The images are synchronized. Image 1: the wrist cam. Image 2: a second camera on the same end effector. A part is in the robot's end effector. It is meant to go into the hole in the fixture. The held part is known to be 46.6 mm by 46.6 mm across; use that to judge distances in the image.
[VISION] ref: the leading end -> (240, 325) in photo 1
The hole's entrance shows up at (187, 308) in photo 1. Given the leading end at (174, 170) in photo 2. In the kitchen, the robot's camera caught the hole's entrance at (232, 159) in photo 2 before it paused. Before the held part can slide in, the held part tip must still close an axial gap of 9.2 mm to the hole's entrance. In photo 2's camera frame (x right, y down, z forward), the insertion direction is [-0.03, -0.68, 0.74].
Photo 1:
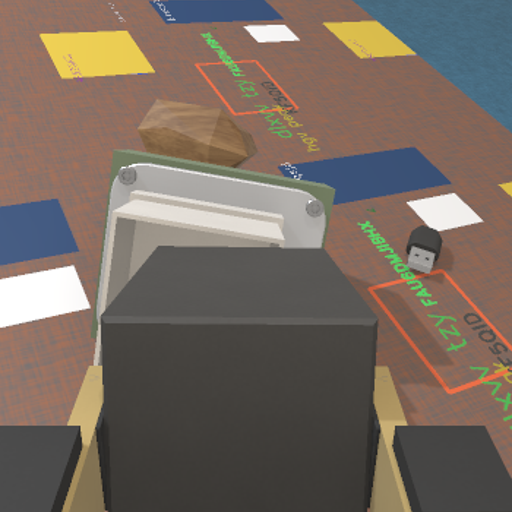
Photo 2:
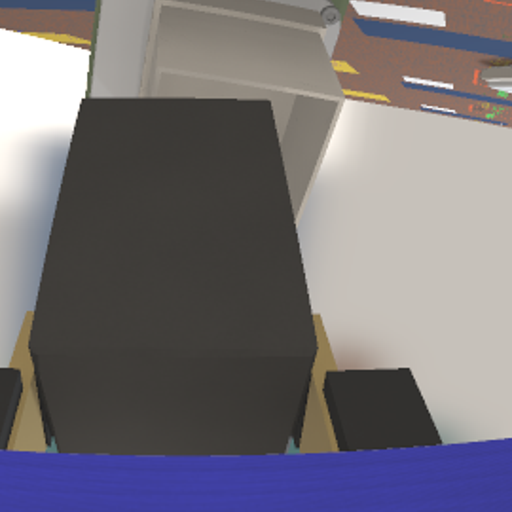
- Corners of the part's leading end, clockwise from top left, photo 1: (161, 248), (319, 250), (314, 398), (164, 398)
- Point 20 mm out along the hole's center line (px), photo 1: (180, 327)
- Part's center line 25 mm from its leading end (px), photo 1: (240, 352)
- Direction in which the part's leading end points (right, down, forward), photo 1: [-0.05, -0.21, 0.98]
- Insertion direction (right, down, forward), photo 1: [-0.05, -0.21, 0.98]
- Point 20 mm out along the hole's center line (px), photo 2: (237, 205)
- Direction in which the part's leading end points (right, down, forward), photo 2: [-0.03, -0.68, 0.74]
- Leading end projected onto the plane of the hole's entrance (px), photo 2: (175, 150)
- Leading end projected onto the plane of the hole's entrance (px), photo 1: (240, 317)
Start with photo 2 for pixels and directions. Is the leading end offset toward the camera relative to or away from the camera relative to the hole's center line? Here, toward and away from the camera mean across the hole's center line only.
Toward
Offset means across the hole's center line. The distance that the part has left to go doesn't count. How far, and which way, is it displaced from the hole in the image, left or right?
16.0 mm left
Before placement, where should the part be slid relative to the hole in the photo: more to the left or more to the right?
It should be slid more to the right.
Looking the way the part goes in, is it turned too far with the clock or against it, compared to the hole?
Against it
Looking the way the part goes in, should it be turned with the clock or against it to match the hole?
With it
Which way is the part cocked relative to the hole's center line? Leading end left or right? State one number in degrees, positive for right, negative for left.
0
